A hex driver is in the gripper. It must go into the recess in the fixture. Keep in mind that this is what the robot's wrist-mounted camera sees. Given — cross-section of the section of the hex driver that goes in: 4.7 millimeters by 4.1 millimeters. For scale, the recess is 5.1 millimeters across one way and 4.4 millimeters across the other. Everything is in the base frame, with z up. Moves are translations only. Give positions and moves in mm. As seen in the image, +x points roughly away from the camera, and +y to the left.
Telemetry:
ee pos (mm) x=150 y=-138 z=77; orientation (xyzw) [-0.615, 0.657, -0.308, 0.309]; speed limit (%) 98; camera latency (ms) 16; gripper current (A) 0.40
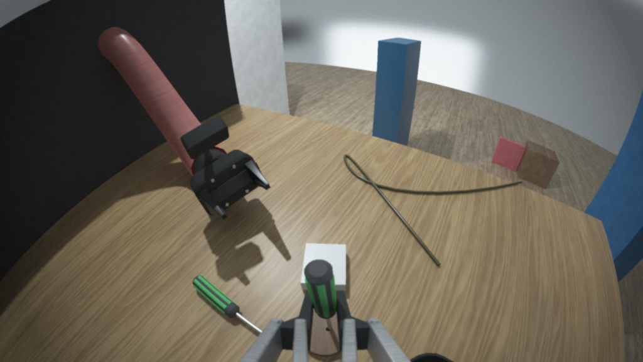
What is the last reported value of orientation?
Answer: [-0.615, 0.657, -0.308, 0.309]
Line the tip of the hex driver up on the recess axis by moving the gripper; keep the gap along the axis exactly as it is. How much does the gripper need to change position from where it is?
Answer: x=-1 y=2 z=0
